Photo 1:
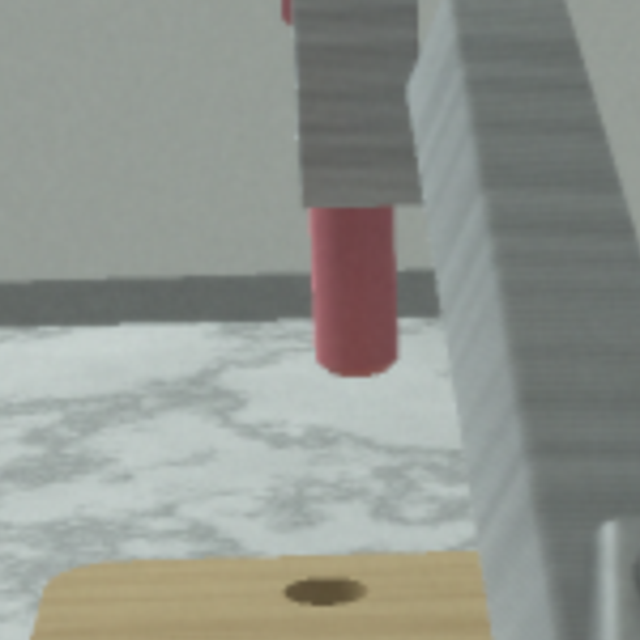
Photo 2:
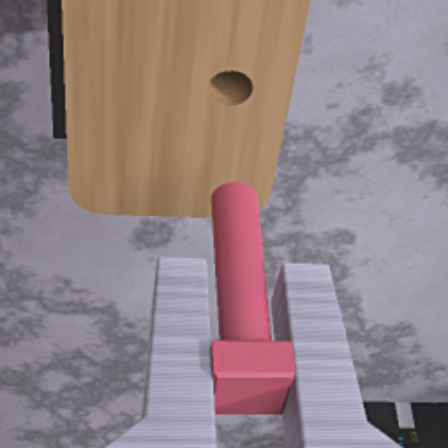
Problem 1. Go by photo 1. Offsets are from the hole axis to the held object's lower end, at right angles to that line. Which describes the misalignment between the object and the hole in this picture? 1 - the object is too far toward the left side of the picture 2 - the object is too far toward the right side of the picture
2
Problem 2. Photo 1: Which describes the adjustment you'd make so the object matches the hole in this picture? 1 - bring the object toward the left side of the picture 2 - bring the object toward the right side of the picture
1
